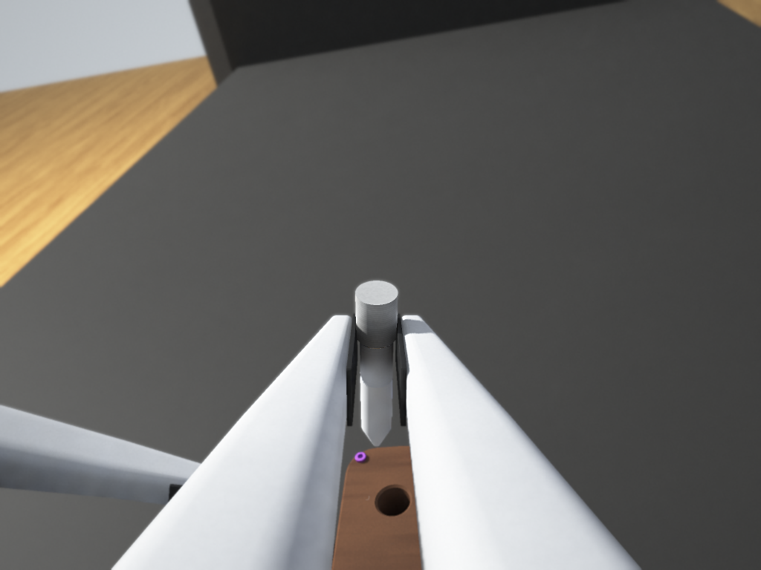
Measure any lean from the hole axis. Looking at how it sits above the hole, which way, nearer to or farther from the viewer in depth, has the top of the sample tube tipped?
Toward the viewer
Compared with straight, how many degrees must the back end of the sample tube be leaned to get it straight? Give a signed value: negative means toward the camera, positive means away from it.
+3°
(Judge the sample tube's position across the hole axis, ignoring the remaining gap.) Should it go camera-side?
No.
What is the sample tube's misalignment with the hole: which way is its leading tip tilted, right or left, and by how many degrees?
Left, 11 degrees
